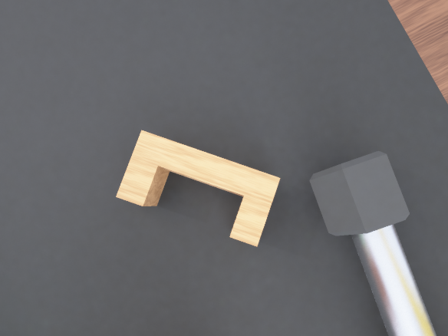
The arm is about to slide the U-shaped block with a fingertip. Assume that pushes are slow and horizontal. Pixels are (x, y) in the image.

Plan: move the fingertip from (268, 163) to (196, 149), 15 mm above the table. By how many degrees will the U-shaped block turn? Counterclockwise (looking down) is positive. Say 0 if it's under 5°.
0
